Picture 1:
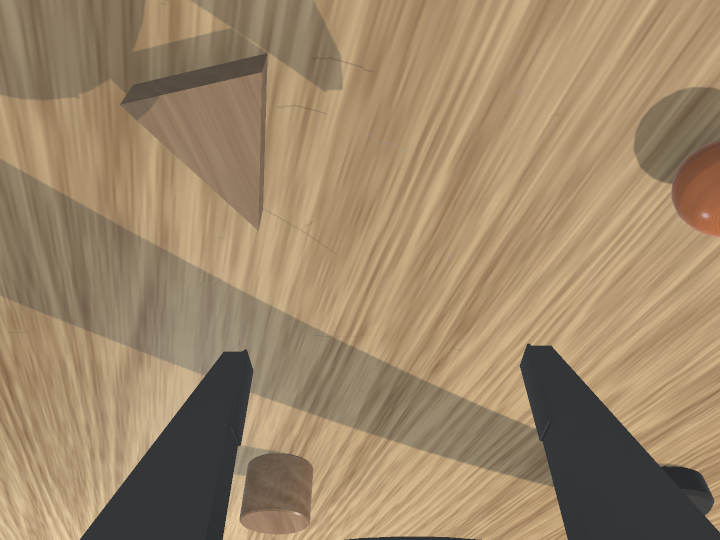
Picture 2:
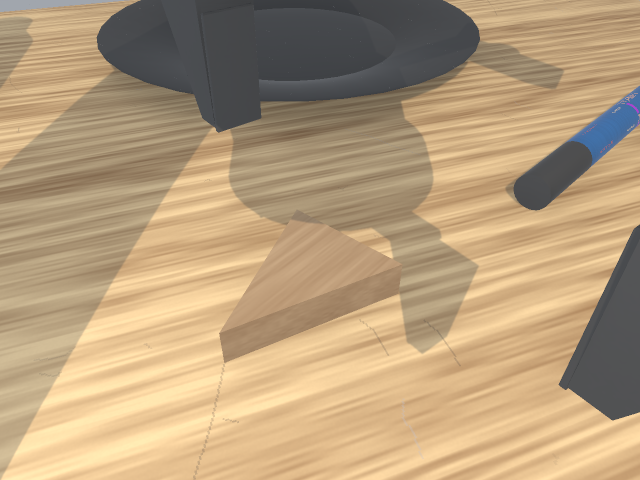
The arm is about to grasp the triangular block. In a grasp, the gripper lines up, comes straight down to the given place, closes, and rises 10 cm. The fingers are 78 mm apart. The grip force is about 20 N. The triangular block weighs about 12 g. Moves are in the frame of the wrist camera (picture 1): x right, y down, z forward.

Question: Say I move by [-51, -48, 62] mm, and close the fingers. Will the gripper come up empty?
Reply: No.

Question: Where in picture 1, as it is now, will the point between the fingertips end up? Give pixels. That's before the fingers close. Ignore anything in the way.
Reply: [252, 213]

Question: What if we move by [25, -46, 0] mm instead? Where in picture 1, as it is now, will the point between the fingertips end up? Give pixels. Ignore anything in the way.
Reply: [474, 197]

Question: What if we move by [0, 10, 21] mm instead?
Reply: [382, 377]

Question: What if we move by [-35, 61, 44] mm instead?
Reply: [286, 499]

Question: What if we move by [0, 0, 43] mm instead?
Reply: [380, 337]
